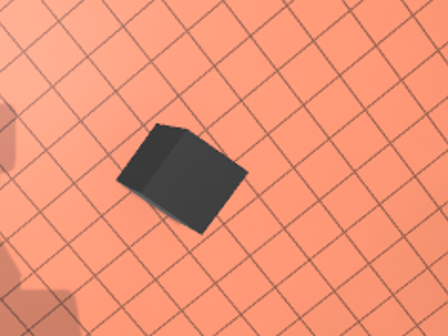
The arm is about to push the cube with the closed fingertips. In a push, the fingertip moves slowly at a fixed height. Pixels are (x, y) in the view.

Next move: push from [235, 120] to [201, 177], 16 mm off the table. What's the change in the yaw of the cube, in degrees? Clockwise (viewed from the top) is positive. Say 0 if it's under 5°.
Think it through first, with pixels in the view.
In the view, it goes mostly down.
The center of mass is at [177, 176].
The push's line passes right of the center of mass.
Pushing down, right of the center of mass, turns it clockwise.
Answer: 47
